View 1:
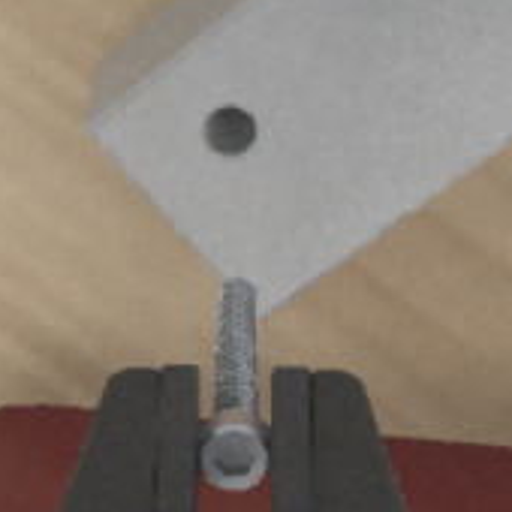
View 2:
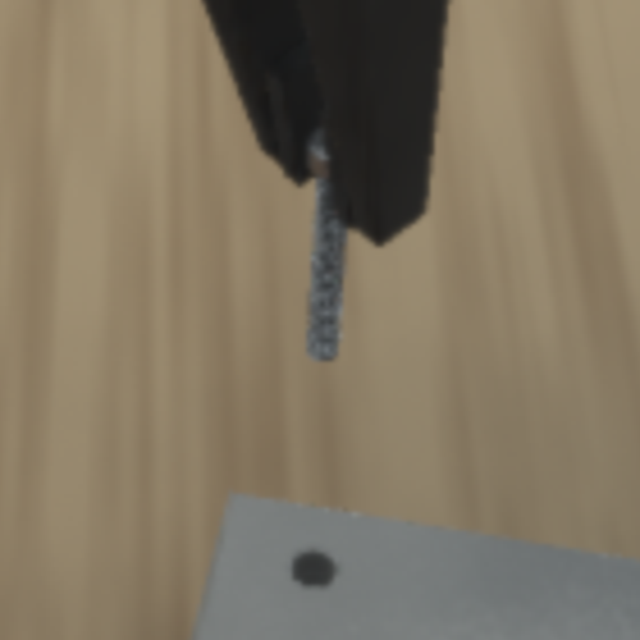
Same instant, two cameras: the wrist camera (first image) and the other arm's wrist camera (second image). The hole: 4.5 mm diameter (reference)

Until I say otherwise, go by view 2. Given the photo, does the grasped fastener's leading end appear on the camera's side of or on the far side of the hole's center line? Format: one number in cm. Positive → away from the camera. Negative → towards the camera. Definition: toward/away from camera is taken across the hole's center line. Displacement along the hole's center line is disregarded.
-0.11

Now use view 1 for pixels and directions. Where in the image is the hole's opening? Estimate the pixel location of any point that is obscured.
(230, 133)

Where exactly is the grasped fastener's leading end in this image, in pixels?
(237, 293)

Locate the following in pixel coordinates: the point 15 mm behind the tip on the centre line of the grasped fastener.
(235, 386)

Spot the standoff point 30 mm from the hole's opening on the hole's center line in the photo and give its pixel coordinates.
(227, 279)

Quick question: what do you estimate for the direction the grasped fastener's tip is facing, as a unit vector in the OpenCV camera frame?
[-0.01, -0.47, 0.88]

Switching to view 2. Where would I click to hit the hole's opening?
(314, 567)

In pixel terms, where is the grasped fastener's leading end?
(322, 351)

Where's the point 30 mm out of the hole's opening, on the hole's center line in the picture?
(323, 348)

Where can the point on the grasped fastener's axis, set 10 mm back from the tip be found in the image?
(327, 270)

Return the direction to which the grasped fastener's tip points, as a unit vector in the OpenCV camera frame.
[-0.02, 0.80, 0.60]

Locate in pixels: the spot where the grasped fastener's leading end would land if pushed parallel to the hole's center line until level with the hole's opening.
(313, 576)

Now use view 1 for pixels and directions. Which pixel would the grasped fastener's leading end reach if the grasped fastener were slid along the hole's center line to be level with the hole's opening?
(239, 141)

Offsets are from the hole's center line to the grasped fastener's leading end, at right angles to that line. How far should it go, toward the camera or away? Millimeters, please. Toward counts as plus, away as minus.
+0.8 mm

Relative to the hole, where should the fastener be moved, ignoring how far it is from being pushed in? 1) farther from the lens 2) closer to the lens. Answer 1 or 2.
2

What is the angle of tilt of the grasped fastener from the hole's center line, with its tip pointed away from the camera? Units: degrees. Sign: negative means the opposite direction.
1
